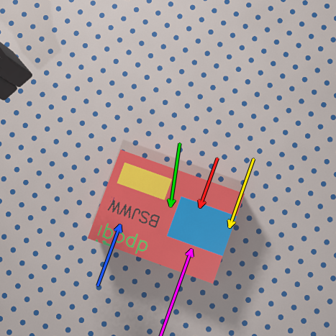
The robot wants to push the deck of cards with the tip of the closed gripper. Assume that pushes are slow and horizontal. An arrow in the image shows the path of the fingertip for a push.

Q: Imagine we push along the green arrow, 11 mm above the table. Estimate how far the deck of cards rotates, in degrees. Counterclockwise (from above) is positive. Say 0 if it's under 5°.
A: 0
